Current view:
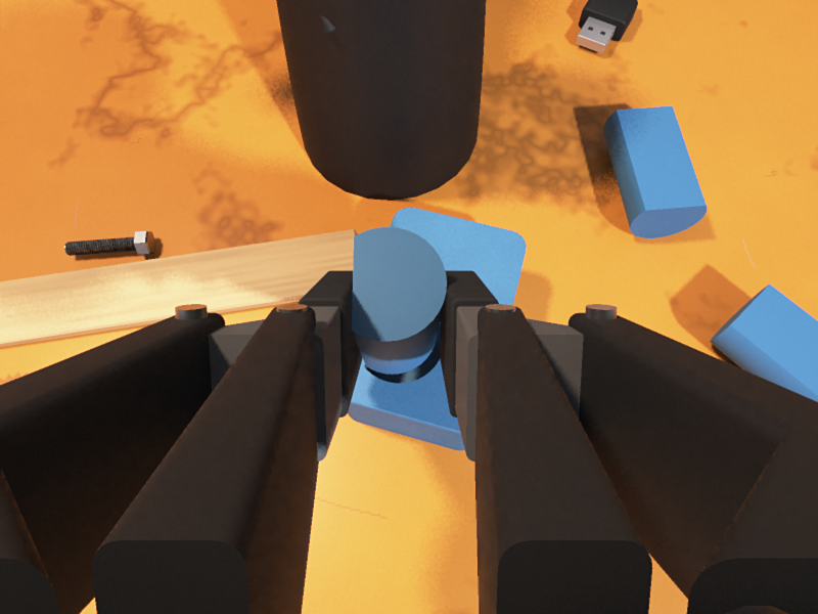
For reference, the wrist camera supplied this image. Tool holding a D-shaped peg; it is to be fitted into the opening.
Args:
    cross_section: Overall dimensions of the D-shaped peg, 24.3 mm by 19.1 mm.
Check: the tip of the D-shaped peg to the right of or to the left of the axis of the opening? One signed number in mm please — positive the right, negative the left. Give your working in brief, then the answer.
Bottom at (392, 329), opening at (399, 340)
Gap along the axis ≈ 8.7 mm
Pushed straight in, it lands at (393, 341)
Its miss has a component of 6.1 px to the left
Scale that way ≈ 3.53 px/mm
Offset = 6.1 / 3.53 = 1.7 mm
Answer: -1.7

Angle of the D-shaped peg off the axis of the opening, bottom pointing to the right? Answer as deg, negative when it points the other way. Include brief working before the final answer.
Bottom at (392, 329)
30 mm back along its center line: (388, 298)
If it were straight, that would be at (387, 279)
The difference has a component of 0.0 px to the left
At about 4.49 px/mm, that's 0.0 / 4.49 = 0.0 mm
Its upper end leans asin(0.0 / 30) = 0° that way
Answer: 0

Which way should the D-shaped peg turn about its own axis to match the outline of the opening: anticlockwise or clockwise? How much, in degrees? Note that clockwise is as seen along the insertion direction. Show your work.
Across its bottom, its midline runs from (357, 329) to (427, 329)
Matched to the opening, that would run from (358, 320) to (426, 339)
So it's rolled about 16° anticlockwise
Answer: 16° clockwise

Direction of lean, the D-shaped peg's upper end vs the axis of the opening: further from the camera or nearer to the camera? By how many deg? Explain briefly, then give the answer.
If it were straight, the D-shaped peg would be seen about 22° from end-on
It's seen about 13° from end-on
Its upper end leans 22 - 13 = 9° nearer to the camera, so its bottom points further from the camera
Answer: 9° nearer

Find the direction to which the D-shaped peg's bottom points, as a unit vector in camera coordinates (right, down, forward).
[0.00, 0.26, 0.96]
